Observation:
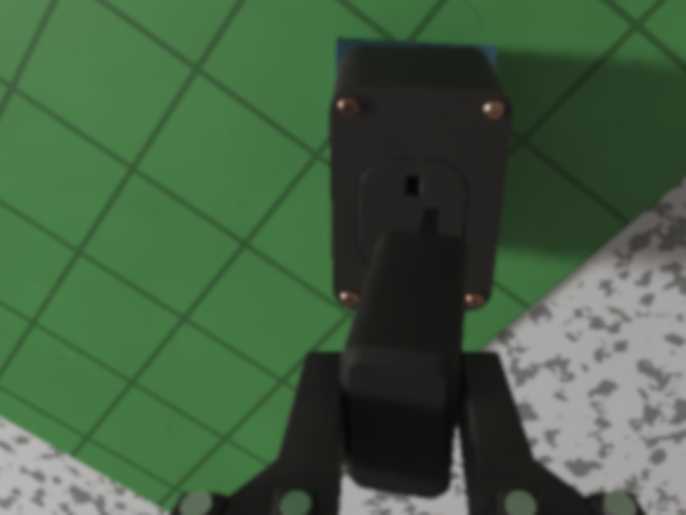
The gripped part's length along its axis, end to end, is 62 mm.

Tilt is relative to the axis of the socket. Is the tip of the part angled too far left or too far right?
Too far right

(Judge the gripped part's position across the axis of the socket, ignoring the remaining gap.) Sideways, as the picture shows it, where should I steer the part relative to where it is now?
Further left

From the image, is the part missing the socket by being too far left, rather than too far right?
No

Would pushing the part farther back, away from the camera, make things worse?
Yes

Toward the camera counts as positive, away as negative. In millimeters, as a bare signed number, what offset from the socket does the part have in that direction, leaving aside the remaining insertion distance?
-3.7

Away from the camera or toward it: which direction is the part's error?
Away from the camera.
